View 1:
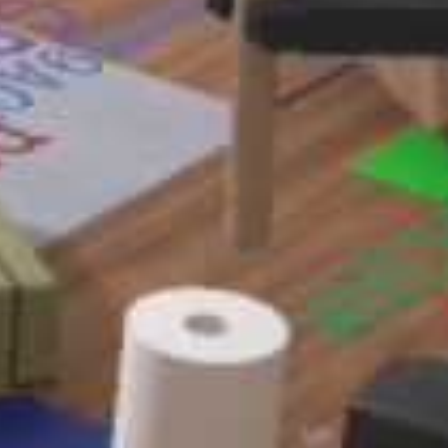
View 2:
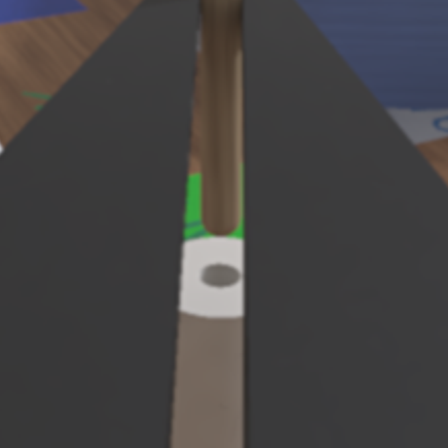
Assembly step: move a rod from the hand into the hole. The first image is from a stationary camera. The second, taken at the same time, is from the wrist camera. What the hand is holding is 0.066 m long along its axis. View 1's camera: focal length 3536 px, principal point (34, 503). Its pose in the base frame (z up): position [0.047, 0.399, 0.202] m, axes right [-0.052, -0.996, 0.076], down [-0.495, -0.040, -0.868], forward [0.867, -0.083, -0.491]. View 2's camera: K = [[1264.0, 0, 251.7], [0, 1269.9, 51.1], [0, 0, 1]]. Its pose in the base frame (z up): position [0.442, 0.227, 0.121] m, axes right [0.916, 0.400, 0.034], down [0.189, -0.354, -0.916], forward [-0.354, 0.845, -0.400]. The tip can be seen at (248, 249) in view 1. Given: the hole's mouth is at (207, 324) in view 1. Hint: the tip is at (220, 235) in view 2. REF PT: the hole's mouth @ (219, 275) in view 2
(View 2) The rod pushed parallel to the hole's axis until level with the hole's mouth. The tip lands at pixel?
(219, 294)

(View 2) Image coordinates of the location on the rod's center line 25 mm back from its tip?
(221, 34)

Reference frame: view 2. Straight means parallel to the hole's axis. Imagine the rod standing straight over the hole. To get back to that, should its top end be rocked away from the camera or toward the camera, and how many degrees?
Toward the camera, 6 degrees.

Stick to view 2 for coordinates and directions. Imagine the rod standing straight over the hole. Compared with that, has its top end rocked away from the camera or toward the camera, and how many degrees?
Away from the camera, 6 degrees.

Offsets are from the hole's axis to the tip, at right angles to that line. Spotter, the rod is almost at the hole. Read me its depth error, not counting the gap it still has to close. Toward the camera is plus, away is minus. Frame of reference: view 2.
+4.1 mm

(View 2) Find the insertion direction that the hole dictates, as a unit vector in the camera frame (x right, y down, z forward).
[-0.03, 0.92, 0.40]

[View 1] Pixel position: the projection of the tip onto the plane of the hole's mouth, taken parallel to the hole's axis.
(240, 319)

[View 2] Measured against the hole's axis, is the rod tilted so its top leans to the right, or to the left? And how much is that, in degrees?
Left, 1°

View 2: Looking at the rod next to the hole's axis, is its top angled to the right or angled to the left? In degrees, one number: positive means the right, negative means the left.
-1

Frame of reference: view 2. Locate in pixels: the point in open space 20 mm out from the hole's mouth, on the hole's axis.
(223, 132)

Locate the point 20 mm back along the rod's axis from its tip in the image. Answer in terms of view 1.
(254, 82)

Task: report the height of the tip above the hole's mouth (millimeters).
8.4 mm

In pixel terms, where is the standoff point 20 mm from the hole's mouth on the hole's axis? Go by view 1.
(226, 155)

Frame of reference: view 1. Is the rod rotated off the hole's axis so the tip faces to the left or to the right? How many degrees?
Right, 4°
